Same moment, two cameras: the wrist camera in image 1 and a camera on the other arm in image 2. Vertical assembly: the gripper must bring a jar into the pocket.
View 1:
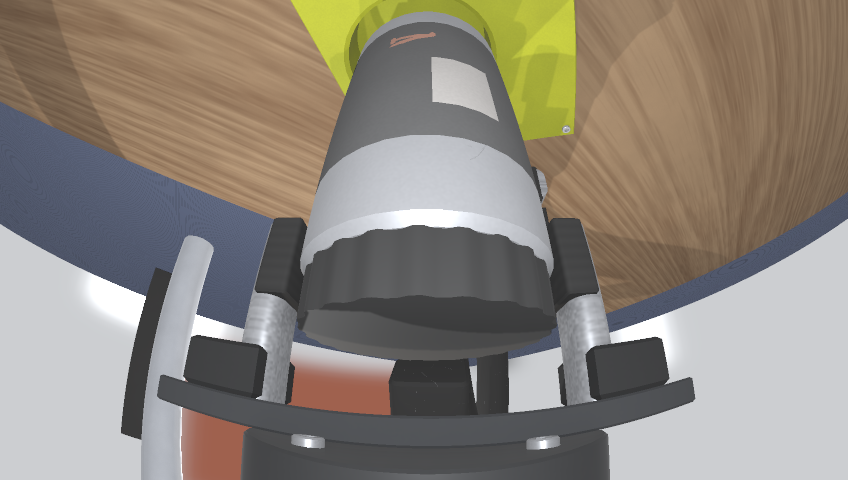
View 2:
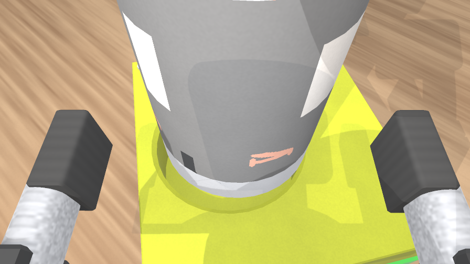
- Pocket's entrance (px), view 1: (420, 61)
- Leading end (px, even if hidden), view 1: (426, 72)
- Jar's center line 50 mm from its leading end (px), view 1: (427, 143)
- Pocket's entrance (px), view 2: (229, 139)
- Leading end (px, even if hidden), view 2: (235, 134)
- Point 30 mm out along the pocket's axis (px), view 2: (229, 96)
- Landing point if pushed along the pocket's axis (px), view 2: (235, 143)
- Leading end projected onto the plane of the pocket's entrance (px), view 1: (426, 65)
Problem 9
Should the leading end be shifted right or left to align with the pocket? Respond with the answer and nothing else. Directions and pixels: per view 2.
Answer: Left
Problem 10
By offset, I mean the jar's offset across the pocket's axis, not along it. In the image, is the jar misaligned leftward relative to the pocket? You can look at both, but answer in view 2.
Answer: No
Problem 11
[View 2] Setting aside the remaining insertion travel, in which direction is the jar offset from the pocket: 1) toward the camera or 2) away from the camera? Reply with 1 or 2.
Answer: 1
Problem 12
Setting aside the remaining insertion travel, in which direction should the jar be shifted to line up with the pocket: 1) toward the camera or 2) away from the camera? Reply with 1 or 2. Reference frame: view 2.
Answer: 2
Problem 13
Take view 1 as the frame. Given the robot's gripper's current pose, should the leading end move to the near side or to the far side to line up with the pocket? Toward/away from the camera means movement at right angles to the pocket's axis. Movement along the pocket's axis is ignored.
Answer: Near side
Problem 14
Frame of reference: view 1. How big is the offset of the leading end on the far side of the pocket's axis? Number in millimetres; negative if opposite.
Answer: 2
